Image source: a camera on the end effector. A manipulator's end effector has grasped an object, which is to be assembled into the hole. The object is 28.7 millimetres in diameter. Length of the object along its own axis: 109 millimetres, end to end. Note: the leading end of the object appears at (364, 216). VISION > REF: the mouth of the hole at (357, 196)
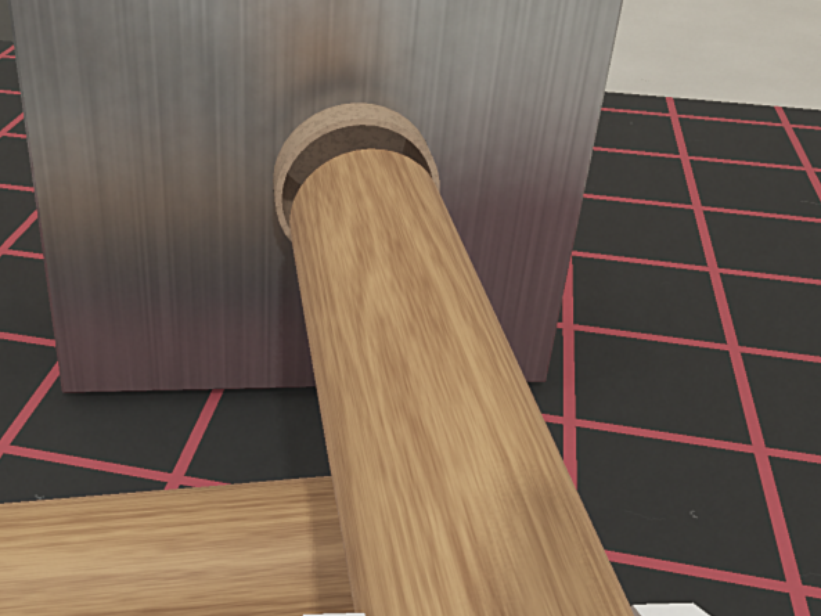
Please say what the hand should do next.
Shift the object 1.9 mm to the far side. Then push it straight in.
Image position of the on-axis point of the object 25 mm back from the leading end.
(385, 285)
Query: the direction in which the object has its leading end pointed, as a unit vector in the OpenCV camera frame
[-0.06, -0.56, 0.82]
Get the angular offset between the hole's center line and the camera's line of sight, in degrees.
27°
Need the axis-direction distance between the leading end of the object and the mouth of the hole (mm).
12.1 mm
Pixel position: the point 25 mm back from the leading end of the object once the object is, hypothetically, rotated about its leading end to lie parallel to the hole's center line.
(383, 284)
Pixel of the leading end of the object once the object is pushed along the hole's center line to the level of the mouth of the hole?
(356, 188)
